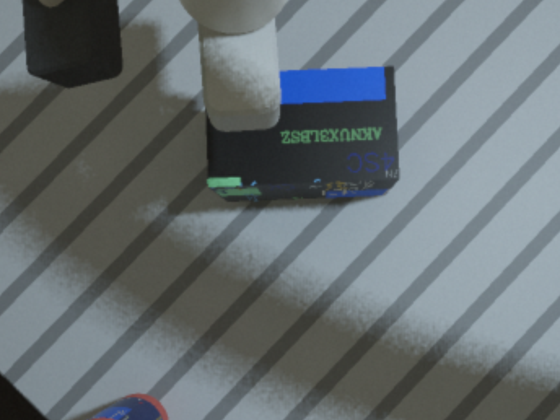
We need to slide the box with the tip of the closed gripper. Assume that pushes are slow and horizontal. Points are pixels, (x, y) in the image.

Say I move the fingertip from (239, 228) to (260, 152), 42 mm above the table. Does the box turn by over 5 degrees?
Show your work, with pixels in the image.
In the image, it goes mostly up.
The center of mass is at (303, 140).
The push's line passes left of the center of mass.
Pushing up, left of the center of mass, turns it clockwise.
Answer: Yes.
